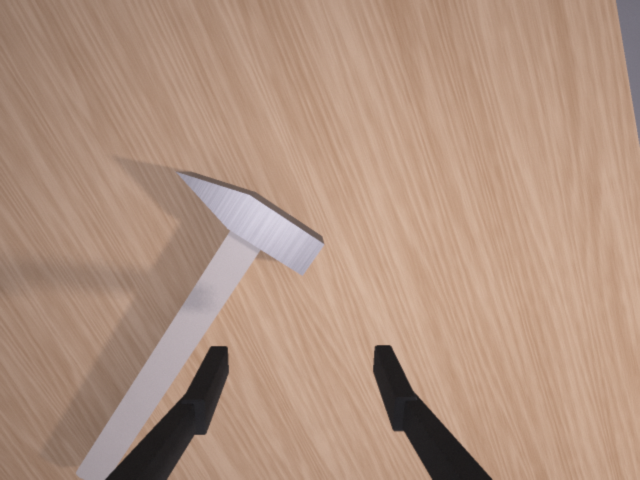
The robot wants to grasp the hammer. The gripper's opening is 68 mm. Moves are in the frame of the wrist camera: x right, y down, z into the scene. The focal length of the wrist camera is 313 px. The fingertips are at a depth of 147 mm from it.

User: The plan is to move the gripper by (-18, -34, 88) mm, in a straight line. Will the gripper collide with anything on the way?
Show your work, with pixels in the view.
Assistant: Path of the gripper's tip: (301, 359) to (284, 269)
Height above the table: 67 mm to -26 mm
After 52 mm, a finger hits the hammer at (233, 289).
Answer: Yes
